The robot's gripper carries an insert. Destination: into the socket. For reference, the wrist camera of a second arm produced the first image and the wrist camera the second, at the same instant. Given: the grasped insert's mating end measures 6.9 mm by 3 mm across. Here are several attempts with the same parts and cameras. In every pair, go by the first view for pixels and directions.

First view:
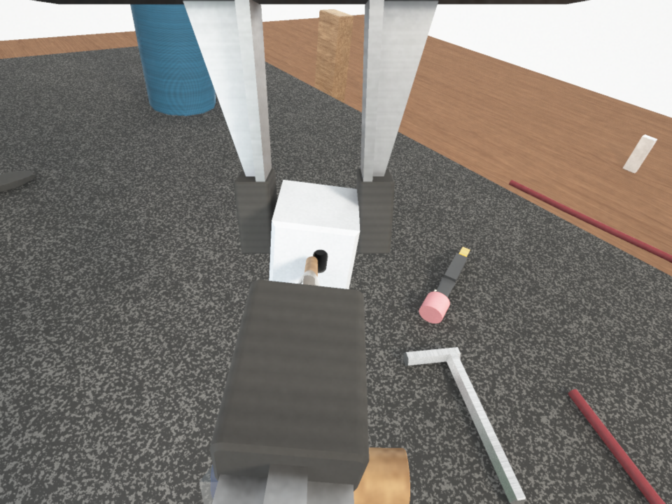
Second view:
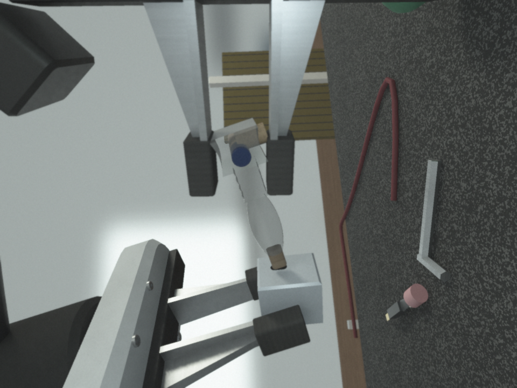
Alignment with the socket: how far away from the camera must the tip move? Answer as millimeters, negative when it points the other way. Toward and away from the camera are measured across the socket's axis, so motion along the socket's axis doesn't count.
-0.6

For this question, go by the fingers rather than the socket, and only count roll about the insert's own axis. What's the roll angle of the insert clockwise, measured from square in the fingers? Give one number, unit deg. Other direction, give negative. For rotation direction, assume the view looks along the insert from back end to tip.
-7

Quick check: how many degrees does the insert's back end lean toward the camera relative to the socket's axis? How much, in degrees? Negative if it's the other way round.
10
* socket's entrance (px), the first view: x=319, y=261
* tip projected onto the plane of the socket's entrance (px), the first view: x=312, y=262

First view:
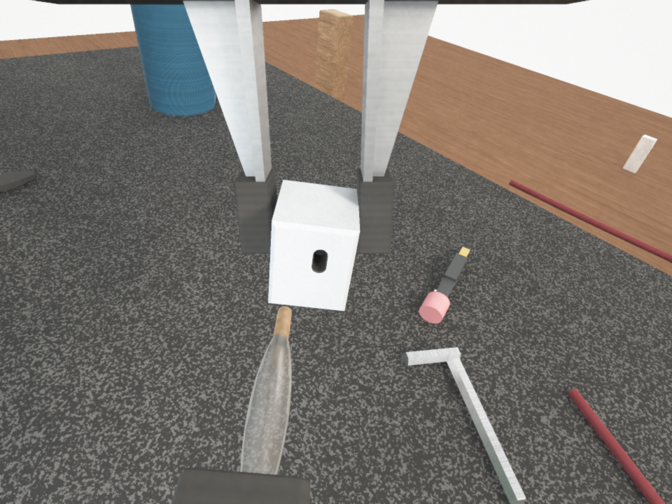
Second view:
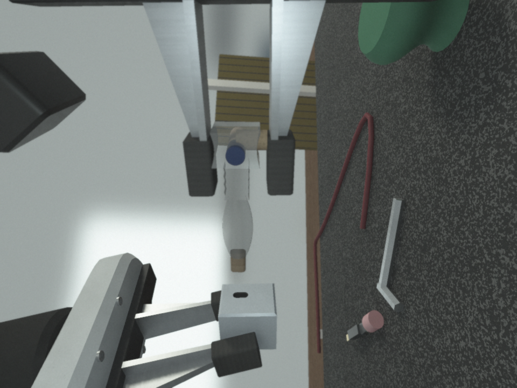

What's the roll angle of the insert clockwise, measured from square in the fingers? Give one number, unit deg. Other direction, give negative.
0

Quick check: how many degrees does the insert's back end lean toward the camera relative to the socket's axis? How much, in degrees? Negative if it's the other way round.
-2
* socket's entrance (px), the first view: x=319, y=261
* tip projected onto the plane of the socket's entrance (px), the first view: x=294, y=258
